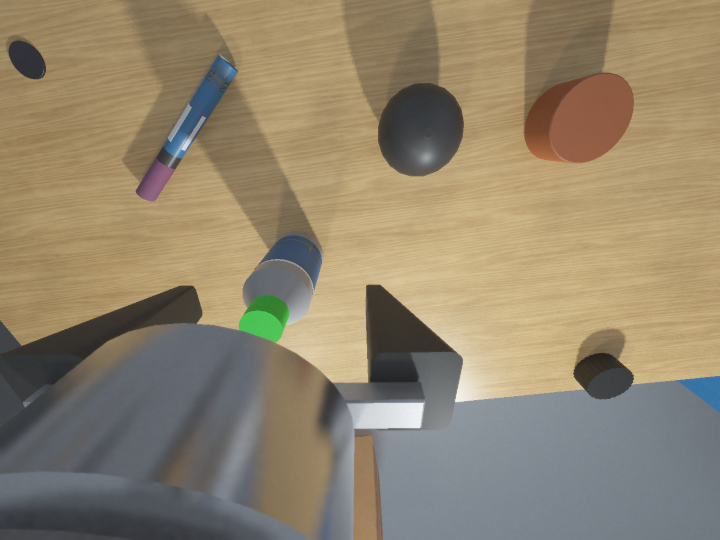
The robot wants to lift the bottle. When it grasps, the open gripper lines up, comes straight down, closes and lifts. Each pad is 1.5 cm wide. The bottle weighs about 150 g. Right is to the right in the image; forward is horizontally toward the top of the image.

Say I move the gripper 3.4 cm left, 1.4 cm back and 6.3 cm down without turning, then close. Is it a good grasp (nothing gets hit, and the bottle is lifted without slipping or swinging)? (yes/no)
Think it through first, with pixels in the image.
Open fingertips: (202, 267) and (308, 266)
Their height above the table: 11.4 cm
Way in: clear.
Between the pads: nothing. They close 1.7 cm to the side of it.
Answer: no
